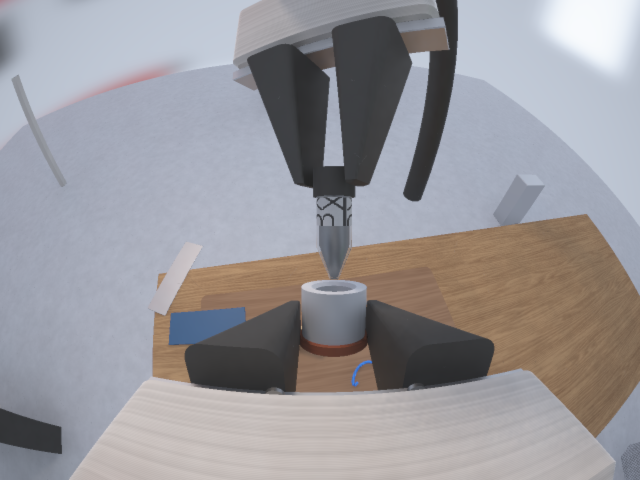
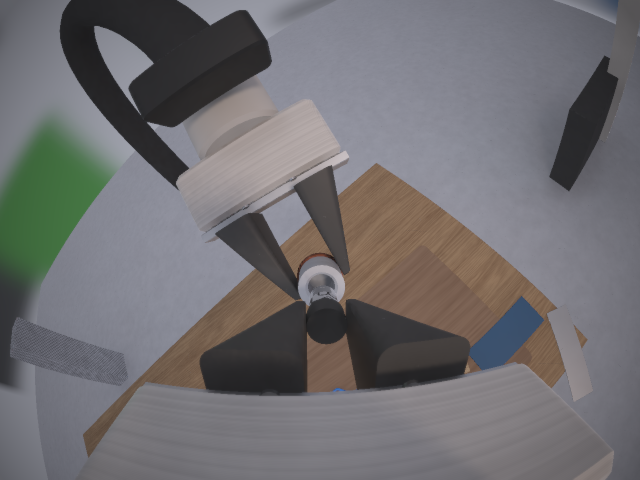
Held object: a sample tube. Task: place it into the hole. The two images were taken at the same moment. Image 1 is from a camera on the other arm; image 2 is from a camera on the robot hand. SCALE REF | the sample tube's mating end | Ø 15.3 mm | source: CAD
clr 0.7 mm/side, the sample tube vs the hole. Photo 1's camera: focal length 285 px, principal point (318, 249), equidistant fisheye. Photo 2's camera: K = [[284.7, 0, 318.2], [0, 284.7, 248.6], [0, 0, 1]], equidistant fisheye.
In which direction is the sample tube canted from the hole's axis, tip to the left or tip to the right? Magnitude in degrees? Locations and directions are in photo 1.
0 degrees
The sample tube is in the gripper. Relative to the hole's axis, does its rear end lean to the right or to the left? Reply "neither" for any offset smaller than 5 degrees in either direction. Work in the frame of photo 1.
neither
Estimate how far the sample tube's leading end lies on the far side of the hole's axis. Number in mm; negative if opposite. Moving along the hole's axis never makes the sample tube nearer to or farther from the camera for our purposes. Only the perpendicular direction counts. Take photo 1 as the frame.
0
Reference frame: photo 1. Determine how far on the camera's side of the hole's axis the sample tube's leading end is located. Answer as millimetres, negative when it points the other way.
0
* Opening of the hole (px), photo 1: (334, 286)
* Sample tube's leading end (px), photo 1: (334, 278)
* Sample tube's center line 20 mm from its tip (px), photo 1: (334, 233)
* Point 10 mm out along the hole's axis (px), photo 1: (334, 263)
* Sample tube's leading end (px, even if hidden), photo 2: (321, 289)
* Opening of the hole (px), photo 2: (321, 287)
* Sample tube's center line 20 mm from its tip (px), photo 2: (323, 302)
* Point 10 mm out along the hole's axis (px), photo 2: (322, 293)
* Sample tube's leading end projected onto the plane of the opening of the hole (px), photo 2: (321, 287)
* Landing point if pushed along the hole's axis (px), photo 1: (334, 286)
